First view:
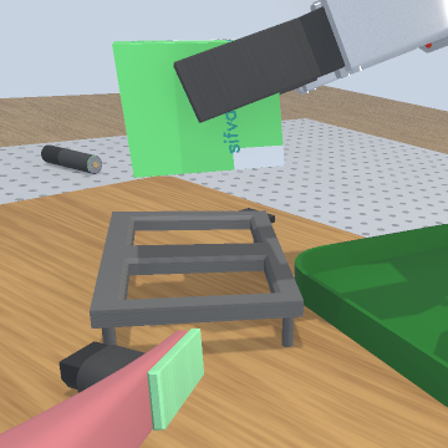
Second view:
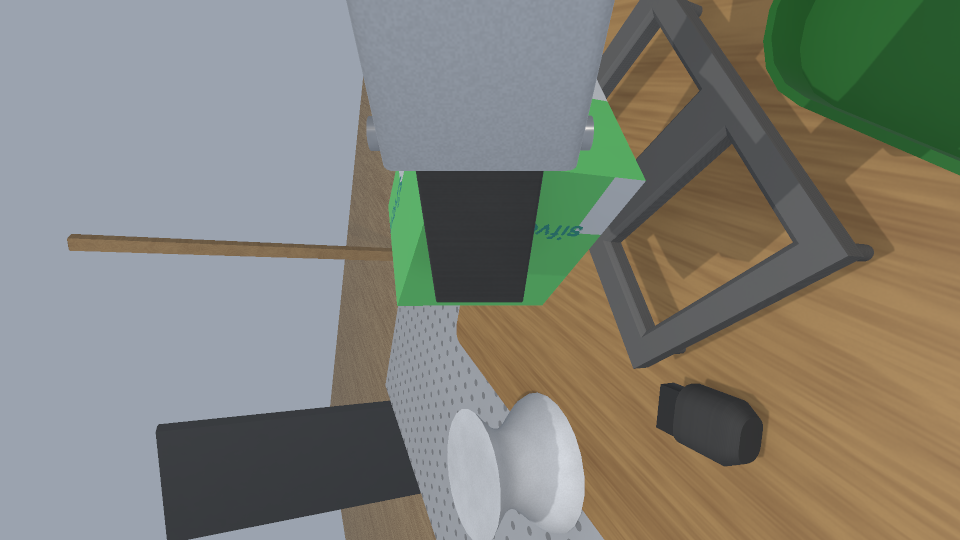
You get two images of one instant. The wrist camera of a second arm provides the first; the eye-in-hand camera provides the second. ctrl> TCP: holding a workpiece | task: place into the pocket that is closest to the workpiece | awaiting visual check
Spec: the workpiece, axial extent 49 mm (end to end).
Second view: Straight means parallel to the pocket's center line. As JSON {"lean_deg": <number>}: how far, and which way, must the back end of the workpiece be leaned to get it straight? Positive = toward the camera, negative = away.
{"lean_deg": 6}
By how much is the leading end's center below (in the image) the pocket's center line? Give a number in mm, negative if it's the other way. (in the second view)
-9.5
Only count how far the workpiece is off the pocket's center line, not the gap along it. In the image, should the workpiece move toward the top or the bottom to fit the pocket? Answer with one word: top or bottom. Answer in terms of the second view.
bottom
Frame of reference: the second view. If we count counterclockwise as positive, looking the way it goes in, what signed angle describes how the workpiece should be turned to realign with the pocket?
-3°
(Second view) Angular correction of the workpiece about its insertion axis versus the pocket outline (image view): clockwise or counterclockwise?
clockwise
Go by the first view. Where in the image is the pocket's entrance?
(200, 275)
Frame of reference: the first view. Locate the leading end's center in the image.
(207, 162)
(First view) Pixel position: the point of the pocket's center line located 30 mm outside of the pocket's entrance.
(197, 210)
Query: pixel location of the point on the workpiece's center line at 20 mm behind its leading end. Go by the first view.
(201, 114)
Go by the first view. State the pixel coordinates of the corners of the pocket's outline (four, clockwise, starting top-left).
(128, 260), (263, 256), (275, 290), (123, 297)
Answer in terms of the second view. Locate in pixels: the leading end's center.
(566, 202)
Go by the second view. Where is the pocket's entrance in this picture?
(679, 241)
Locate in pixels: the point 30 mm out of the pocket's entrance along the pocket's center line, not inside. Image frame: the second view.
(613, 237)
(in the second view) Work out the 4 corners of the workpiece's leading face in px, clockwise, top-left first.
(595, 77), (646, 180), (542, 305), (517, 215)
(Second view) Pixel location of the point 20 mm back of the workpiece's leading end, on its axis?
(506, 197)
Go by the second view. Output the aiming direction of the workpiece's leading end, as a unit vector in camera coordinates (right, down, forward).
[0.94, 0.02, 0.34]
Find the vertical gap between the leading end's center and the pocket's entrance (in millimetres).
48.8
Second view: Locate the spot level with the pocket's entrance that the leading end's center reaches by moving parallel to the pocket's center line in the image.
(679, 214)
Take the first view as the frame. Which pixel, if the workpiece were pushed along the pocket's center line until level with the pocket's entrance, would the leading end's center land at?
(210, 267)
